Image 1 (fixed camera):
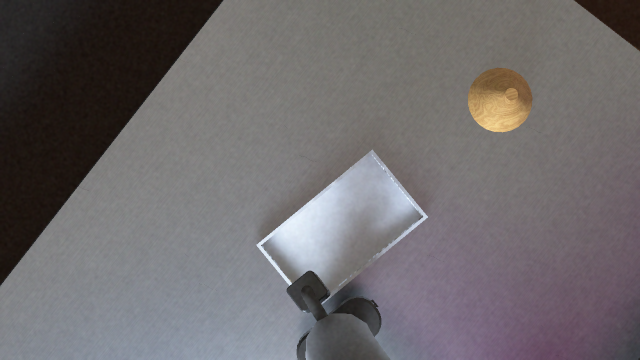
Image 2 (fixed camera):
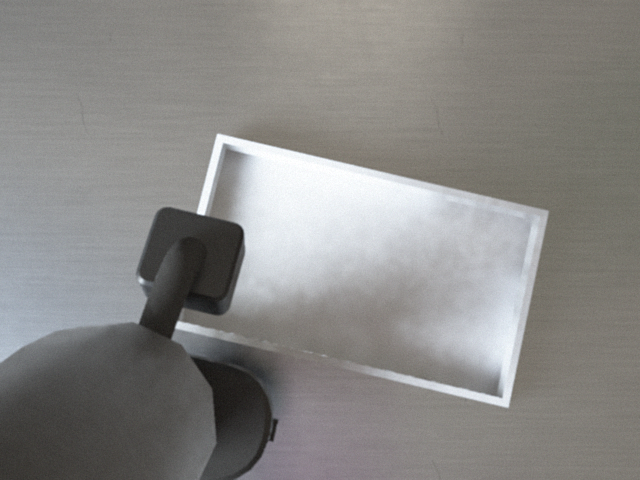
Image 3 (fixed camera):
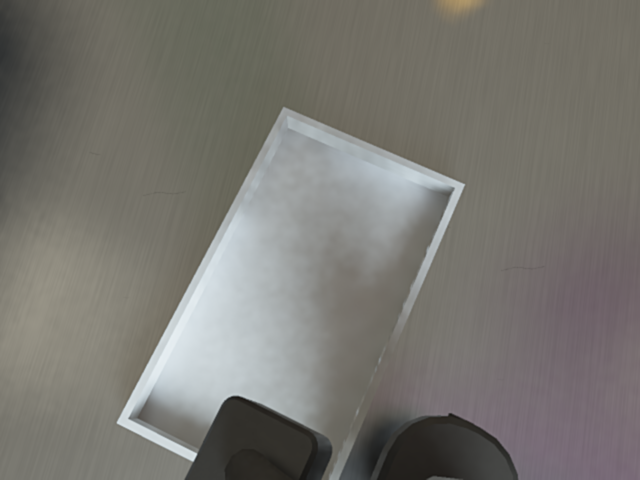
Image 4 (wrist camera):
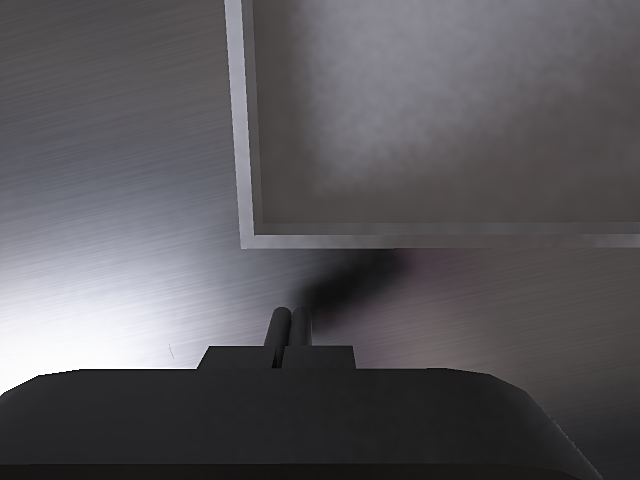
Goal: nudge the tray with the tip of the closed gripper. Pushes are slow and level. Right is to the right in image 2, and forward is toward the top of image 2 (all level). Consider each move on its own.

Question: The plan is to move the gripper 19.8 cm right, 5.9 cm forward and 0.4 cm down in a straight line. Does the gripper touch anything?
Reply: Yes.

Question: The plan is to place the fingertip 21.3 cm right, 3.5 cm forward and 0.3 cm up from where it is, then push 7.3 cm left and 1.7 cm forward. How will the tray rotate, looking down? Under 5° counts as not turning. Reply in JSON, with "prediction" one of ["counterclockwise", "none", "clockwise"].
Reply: {"prediction": "none"}

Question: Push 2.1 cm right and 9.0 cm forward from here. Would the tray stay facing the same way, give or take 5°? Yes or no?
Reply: No
